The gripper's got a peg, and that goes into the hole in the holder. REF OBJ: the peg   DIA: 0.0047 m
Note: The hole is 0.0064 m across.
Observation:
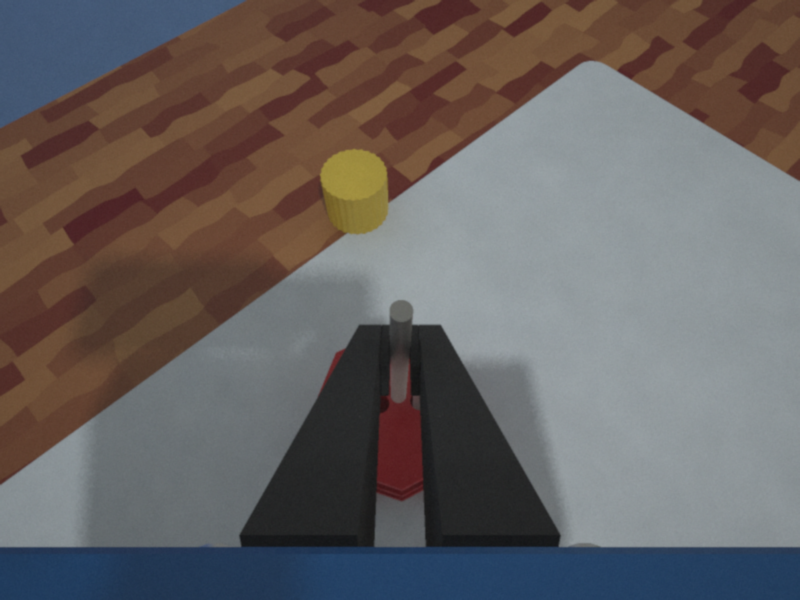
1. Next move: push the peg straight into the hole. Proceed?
Not yet. Swing the peg's back end 4° away from the camera, pivoting on its tip. Shift the peg 6.2 mm left and 0.9 mm away from the camera. Then guide it straight in.

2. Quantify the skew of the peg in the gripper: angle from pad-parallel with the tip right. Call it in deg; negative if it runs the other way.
-1
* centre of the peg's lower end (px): (398, 395)
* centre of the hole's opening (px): (379, 403)
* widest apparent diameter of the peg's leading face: 15 px
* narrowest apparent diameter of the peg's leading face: 15 px
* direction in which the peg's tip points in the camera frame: [-0.01, 0.42, 0.91]
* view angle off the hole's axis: 17°
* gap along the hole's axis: 9.9 mm
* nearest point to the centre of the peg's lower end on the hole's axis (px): (378, 394)
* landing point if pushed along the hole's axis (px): (398, 404)
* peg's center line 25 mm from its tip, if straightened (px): (397, 366)
